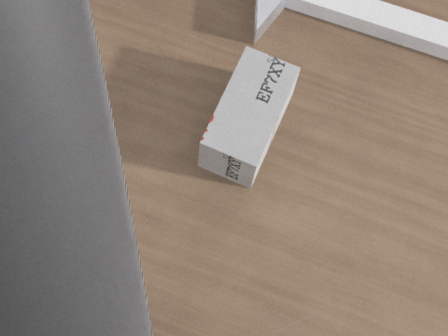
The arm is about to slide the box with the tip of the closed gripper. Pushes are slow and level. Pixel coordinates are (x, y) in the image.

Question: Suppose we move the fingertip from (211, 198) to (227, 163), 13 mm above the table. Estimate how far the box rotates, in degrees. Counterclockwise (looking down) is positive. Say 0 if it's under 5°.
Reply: 0
